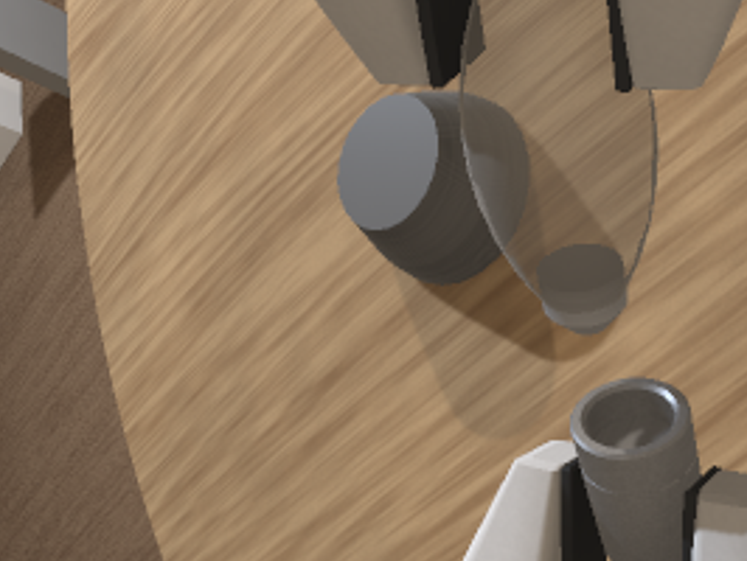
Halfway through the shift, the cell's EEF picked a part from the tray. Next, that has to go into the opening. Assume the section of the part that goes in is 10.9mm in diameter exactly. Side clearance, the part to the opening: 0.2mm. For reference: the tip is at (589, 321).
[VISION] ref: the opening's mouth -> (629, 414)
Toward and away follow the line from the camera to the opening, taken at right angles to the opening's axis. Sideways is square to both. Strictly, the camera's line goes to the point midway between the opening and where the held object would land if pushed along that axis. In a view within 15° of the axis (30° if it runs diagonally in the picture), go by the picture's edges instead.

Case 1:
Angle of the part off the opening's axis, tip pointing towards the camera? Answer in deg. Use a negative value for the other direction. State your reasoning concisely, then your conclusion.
If it were straight, the part would be seen about 55° from end-on
It's seen about 54° from end-on
Its back end leans 55 - 54 = 1° closer to the camera, so its tip points farther from the camera
Answer: -1

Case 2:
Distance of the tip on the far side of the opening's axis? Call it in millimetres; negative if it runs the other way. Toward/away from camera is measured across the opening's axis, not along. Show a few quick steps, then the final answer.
Tip at (589, 321), opening at (629, 414)
Gap along the axis ≈ 8.8 mm
Pushed straight in, it lands at (600, 375)
Its miss has a component of 43.6 px farther from the camera
Scale that way ≈ 4.91 px/mm
Offset = 43.6 / 4.91 = 8.9 mm
Answer: +8.9
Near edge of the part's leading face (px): (591, 334)
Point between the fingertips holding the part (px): (545, 70)
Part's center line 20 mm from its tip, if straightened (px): (563, 181)
